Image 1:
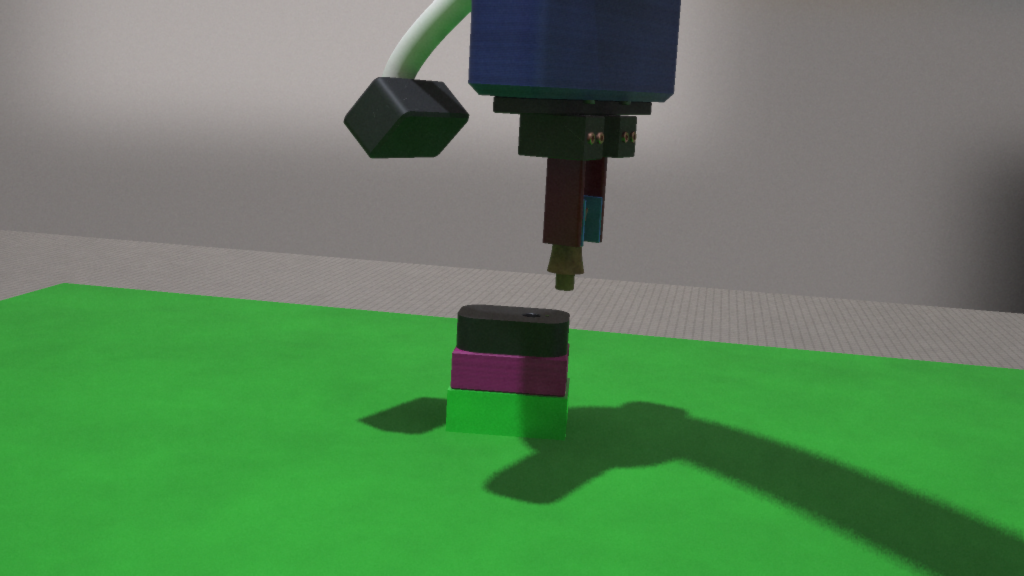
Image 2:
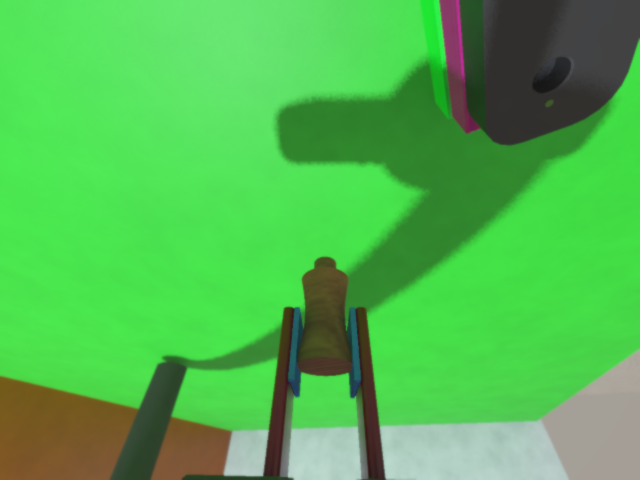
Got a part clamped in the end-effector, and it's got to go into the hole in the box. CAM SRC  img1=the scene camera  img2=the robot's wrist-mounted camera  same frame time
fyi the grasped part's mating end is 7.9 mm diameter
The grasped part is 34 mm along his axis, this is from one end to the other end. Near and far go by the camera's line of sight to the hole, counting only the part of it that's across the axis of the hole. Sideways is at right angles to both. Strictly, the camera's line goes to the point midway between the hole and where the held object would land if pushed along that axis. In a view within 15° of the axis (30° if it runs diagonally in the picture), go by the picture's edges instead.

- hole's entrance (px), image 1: (531, 315)
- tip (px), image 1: (564, 289)
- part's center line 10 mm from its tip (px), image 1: (565, 265)
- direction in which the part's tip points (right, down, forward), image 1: [-0.05, 0.98, 0.17]
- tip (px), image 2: (325, 263)
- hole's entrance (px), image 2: (552, 76)
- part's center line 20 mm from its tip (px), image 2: (324, 316)
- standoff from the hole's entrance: 2.82 cm
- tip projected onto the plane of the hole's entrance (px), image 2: (325, 210)
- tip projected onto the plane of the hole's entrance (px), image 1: (560, 354)
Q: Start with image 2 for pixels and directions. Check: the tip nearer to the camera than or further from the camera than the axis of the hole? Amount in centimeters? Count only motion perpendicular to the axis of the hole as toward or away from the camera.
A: 0.60 cm further
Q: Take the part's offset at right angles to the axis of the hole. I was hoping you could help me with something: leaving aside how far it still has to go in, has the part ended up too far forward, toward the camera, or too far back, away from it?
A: back
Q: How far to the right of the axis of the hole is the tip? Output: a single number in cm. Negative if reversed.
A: -8.01
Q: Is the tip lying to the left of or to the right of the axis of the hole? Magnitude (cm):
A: 8.01 cm left
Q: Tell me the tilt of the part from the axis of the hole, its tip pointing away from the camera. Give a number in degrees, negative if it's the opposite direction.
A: 0
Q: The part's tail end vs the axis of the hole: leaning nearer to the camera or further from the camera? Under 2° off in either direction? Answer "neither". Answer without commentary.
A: neither
